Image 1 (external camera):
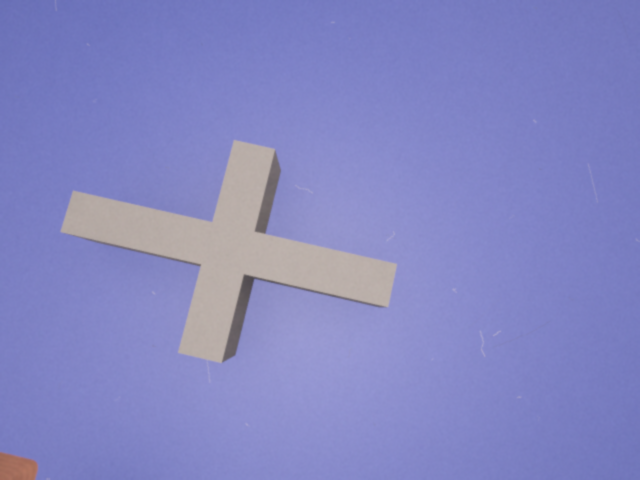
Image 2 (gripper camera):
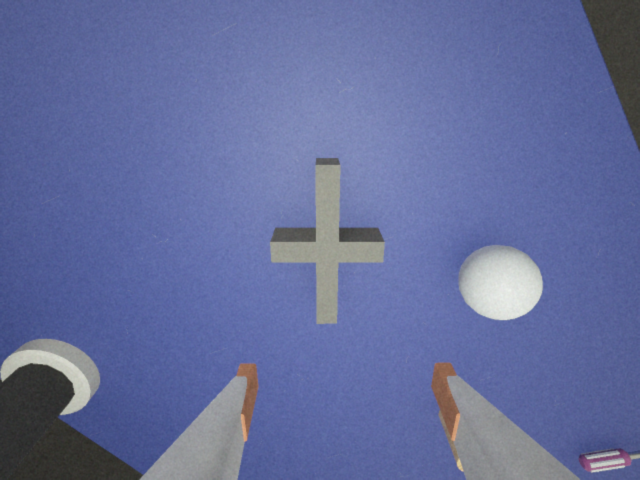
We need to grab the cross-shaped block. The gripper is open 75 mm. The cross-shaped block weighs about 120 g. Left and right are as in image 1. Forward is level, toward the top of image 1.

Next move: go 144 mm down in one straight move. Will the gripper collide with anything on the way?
Yes
